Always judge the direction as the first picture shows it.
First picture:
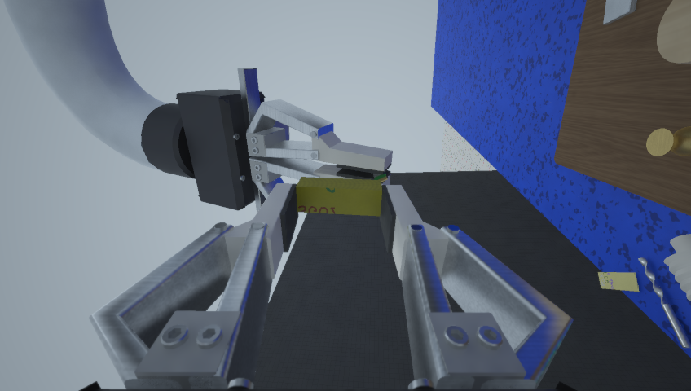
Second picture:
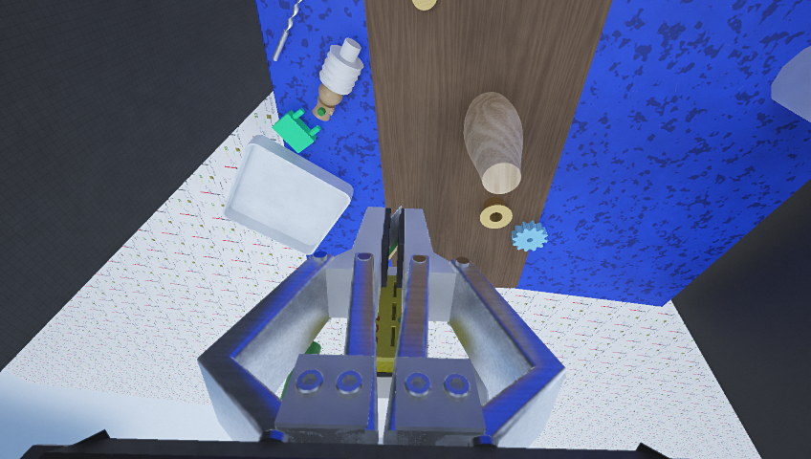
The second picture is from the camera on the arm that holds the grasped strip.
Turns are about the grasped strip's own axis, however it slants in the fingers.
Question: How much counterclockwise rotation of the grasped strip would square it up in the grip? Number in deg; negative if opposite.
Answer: -28
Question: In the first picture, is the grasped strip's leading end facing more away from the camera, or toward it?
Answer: toward
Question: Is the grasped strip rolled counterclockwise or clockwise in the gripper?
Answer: counterclockwise
